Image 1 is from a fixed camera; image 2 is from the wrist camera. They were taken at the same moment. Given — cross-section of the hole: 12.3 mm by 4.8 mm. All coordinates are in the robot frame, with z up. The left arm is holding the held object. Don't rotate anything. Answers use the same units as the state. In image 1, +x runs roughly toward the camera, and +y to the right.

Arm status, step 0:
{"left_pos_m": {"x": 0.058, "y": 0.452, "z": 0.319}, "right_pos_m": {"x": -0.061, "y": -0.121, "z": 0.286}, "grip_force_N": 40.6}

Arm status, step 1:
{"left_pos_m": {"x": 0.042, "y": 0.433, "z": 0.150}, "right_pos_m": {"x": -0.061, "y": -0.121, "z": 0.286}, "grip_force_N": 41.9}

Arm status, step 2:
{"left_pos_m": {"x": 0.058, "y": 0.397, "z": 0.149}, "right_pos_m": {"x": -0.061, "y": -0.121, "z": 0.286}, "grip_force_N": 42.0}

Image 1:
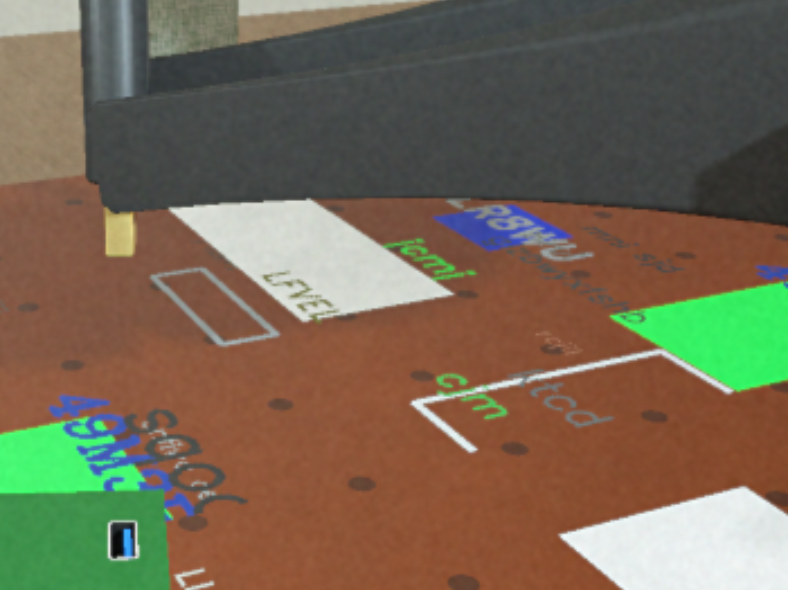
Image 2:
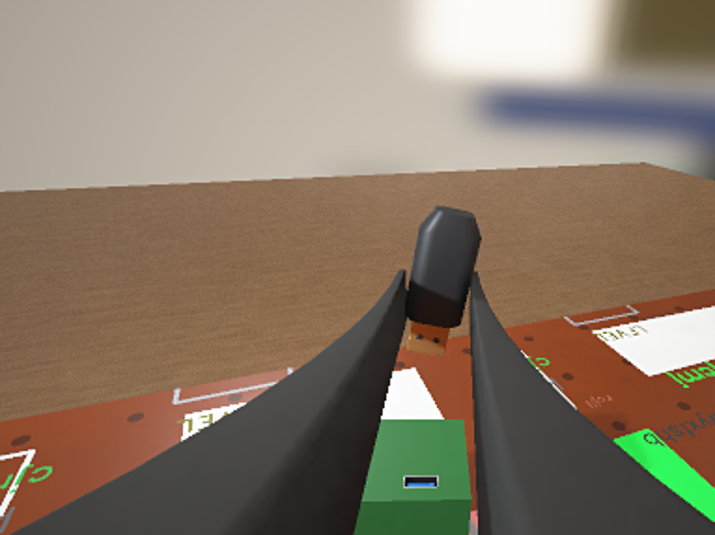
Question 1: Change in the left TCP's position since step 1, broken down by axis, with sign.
{"x": 0.016, "y": -0.036, "z": -0.001}
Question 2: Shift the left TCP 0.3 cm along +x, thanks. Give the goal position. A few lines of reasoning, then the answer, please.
Now at {"x": 0.058, "y": 0.397, "z": 0.149}
Move by {"x": 0.003, "y": 0.000, "z": 0.000}
x: 0.058 + 0.003 = 0.061
y: 0.397 + 0.000 = 0.397
z: 0.149 + 0.000 = 0.149
Final answer: {"x": 0.061, "y": 0.397, "z": 0.149}
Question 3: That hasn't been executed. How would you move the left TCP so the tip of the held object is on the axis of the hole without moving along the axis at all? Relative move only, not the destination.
{"x": 0.001, "y": -0.002, "z": 0.000}
